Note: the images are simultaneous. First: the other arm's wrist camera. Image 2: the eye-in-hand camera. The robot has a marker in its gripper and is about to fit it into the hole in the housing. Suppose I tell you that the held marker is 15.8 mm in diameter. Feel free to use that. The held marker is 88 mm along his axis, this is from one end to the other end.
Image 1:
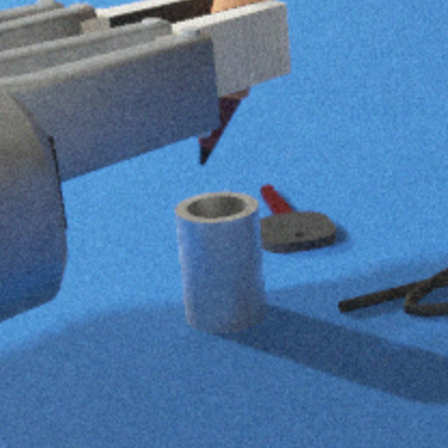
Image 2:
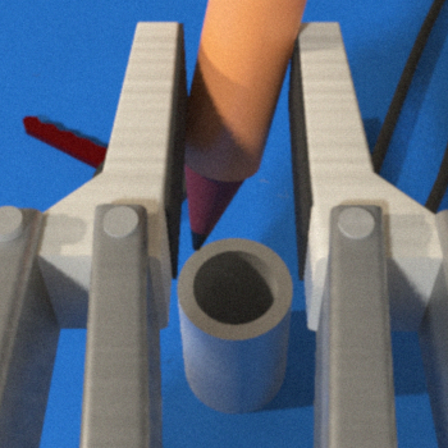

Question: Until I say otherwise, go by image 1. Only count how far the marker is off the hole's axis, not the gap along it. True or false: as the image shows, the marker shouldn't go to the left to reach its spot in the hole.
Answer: True
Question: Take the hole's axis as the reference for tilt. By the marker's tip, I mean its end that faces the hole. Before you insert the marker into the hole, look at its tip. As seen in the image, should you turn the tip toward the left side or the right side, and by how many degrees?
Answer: The right side, 19 degrees
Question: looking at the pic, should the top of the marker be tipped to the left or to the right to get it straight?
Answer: left
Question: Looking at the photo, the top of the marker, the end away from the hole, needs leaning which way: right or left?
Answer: left
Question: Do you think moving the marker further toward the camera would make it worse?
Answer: No
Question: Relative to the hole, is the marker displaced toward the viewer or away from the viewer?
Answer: Away from the viewer
